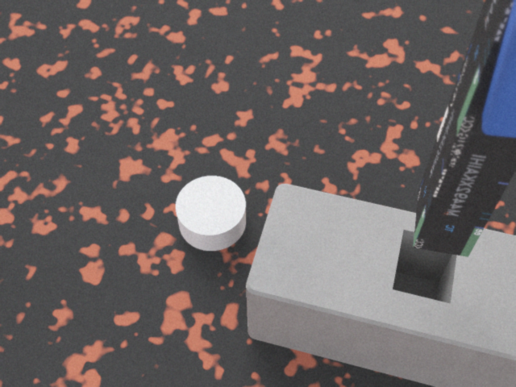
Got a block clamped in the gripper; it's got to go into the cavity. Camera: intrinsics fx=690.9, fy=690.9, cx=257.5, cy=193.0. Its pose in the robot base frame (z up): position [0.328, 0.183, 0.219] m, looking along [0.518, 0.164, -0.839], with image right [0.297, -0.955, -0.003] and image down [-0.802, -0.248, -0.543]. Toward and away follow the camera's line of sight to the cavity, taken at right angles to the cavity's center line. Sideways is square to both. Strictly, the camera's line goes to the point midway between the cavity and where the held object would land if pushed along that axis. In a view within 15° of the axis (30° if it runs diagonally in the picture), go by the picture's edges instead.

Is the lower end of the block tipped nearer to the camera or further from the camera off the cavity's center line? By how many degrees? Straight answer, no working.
1 deg further

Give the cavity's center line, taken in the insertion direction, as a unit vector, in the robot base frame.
[0.00, 0.00, -1.00]

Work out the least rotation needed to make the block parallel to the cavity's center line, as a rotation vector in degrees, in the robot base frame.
[0, 1, 0]

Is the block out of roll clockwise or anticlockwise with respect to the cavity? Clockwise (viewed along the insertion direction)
Anticlockwise

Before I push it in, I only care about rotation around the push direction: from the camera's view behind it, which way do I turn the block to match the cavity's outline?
Clockwise

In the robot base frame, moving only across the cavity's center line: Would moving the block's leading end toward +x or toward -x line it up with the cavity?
-x

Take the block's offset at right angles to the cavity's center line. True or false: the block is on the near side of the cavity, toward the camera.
False

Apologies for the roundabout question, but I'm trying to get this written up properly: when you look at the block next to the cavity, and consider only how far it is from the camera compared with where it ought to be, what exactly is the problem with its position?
It's too far from the camera

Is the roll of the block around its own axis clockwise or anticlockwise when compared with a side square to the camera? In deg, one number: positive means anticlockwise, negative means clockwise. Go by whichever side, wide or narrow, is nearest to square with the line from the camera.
+16

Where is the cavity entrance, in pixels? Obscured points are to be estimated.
[426, 265]

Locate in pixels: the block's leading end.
[442, 223]

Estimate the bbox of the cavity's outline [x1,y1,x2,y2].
[392, 229, 458, 303]

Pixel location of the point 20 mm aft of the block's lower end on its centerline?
[460, 182]

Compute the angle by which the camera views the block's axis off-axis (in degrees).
33

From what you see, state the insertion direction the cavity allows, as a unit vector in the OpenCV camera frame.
[0.00, 0.54, 0.84]

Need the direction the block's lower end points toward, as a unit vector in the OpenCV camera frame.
[0.01, 0.53, 0.85]

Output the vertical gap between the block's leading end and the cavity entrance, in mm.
22.1

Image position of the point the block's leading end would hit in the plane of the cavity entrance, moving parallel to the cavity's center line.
[425, 261]

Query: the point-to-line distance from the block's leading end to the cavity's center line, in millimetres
1.4
